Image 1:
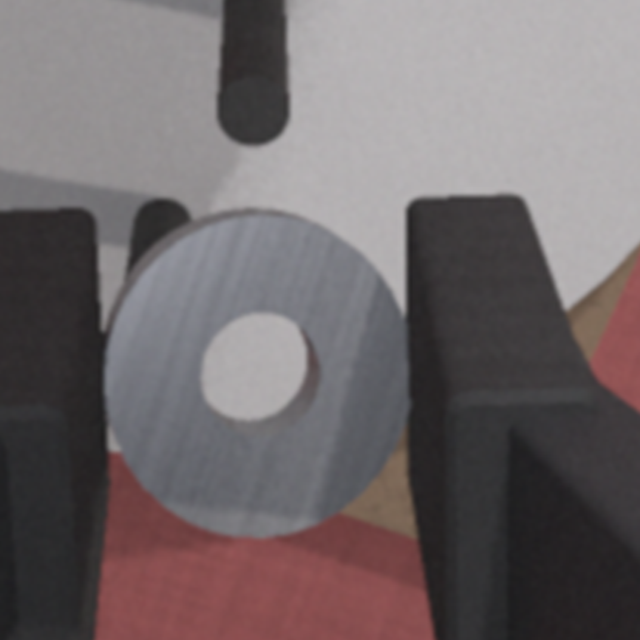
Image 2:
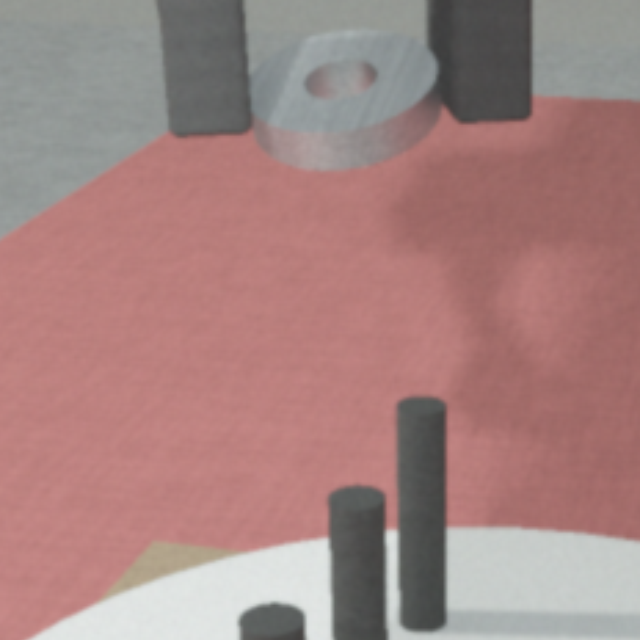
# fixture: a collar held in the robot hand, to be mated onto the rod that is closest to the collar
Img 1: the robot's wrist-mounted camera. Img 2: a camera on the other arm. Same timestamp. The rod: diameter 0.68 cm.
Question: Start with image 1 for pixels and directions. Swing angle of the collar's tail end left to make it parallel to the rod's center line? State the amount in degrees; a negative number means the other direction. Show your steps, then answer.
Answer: Leading end at [249, 360]
10 mm back along its center line: [275, 392]
If it were straight, that would be at [248, 445]
The difference has a component of 25.7 px right
At about 16.38 px/mm, that's 25.7 / 16.38 = 1.6 mm
Its tail end leans asin(1.6 / 10) = 9° that way, so its leading end points left
Final answer: 9
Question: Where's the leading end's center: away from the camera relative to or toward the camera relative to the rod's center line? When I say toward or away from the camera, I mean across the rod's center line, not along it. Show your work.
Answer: Image 1: leading end at [249, 360], rod at [253, 112]
Image 2: leading end at [348, 118], rod at [356, 497]
Let g be the gap along the axis, d the offset away from image 1's camera, and s the offset to the right in image 1
s ≈ 0.0 mm
In image 1 it looks 16.2 mm out along the axis: 0.38 g + 0.93 d = 16.2
In image 2 it looks 39.6 mm out along the axis: 0.9 g + 0.43 d - 0.02 s = 39.6
Solving: g = 44.3 mm, d = -0.7 mm
Final answer: Toward
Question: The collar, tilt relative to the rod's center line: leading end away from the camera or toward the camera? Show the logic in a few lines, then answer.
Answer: Leading end at [249, 360]
10 mm back along its center line: [275, 392]
If it were straight, that would be at [248, 445]
The difference has a component of 47.1 px toward the camera
At about 14.79 px/mm, that's 47.1 / 14.79 = 3.2 mm
Its tail end leans asin(3.2 / 10) = 19° that way, so its leading end points away from the camera
Final answer: Away
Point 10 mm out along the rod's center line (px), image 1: [252, 157]
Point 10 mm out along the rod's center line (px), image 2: [354, 417]
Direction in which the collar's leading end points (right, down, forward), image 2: [0.10, 0.74, 0.66]
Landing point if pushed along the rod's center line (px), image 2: [357, 499]
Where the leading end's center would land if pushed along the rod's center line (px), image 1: [253, 105]
